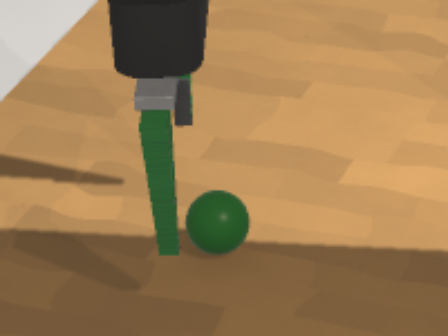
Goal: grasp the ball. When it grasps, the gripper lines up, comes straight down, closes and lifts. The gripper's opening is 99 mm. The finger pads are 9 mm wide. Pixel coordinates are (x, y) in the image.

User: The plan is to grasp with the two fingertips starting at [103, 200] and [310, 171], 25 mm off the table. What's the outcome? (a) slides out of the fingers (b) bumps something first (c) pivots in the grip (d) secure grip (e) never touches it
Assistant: e
